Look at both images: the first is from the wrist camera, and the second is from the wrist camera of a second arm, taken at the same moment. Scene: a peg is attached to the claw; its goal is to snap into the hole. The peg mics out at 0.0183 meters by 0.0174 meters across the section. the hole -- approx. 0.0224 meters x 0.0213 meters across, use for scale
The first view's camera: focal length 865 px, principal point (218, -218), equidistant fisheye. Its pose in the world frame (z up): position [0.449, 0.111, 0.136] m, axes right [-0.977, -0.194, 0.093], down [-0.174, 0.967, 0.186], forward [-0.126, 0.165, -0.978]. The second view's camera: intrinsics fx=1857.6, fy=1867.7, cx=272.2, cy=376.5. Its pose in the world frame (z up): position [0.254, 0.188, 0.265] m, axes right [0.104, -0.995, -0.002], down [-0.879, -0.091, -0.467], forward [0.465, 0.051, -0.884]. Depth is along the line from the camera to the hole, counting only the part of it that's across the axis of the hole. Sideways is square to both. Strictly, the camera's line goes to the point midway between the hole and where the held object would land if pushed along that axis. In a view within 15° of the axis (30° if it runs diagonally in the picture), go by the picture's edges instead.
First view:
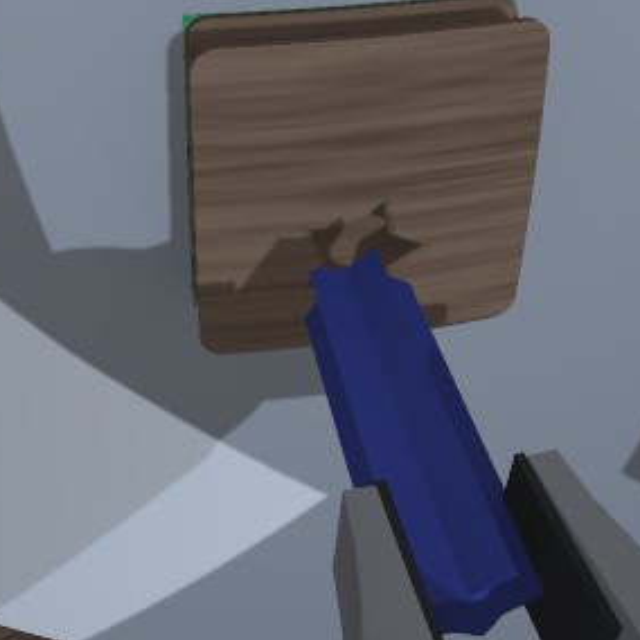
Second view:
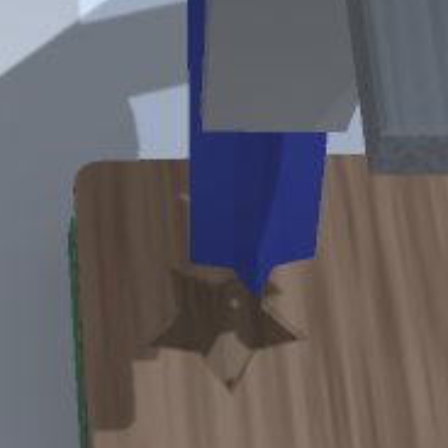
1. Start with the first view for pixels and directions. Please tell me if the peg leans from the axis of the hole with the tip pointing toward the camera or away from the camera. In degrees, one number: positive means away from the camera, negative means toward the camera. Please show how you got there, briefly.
If it were straight, the peg would be seen about 41° from end-on
It's seen about 45° from end-on
Its tail end leans 45 - 41 = 4° away from the camera, so its tip points toward the camera
Answer: -4
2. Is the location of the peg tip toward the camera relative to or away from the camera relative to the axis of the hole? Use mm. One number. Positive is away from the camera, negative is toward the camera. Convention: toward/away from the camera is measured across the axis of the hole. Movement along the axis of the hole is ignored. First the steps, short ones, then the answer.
The first view: tip at (353, 289), hole at (361, 256)
The second view: tip at (251, 242), hole at (223, 318)
Let g be the gap along the axis, d the offset away from the first view's camera, and s the offset to the right in the first view
s ≈ -3.4 mm
In the first view it looks 4.8 mm out along the axis: 0.63 g + 0.77 d + 0.01 s = 4.8
In the second view it looks 11.5 mm out along the axis: 0.51 g - 0.45 d - 0.73 s = 11.5
Solving: g = 13.5 mm, d = -4.8 mm
Answer: -4.8
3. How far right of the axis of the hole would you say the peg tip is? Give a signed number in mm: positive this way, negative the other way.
-3.4
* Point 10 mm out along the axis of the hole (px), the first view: (374, 289)
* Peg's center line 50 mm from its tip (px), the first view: (443, 531)
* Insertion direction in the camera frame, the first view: [-0.09, -0.08, 0.99]
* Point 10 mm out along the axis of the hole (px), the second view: (228, 283)
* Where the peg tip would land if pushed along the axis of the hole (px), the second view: (243, 290)
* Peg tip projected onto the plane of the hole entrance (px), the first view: (335, 245)
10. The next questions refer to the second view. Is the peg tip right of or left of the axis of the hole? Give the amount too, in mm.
Right, 2.3 mm
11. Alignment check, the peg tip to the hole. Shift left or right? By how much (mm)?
Left, 2.3 mm
